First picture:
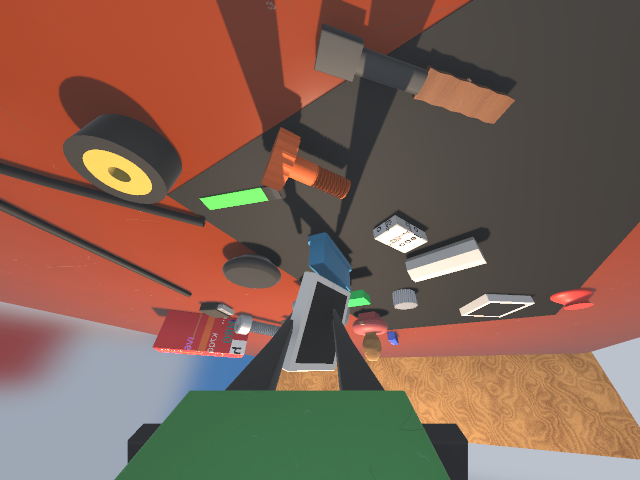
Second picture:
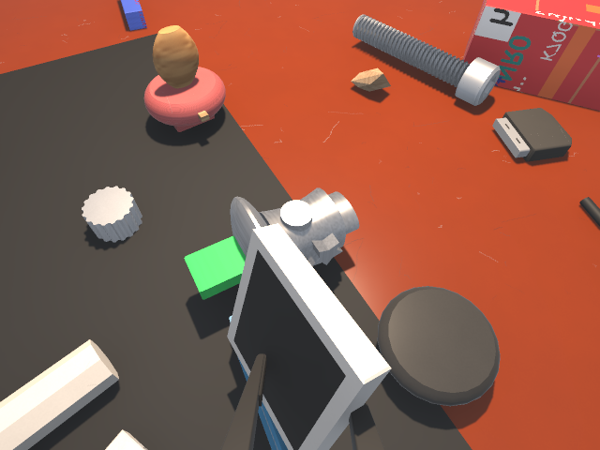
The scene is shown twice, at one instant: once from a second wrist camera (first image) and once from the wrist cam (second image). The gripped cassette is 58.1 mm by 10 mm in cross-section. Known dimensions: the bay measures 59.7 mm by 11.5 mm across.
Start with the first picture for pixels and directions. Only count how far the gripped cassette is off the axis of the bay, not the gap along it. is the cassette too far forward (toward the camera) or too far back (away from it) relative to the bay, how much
too far forward, 8.3 mm
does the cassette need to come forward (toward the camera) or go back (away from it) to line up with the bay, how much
back, 8.3 mm
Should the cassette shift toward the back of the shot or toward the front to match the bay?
Toward the back
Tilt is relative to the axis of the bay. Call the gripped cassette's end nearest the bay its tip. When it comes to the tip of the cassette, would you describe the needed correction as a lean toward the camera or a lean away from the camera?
Away
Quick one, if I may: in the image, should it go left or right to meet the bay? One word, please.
right
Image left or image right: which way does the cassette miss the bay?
Image left
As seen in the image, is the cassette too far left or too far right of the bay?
Too far left
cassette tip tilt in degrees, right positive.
13.5
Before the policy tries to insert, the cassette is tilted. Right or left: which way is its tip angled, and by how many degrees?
Right, 13.5 degrees
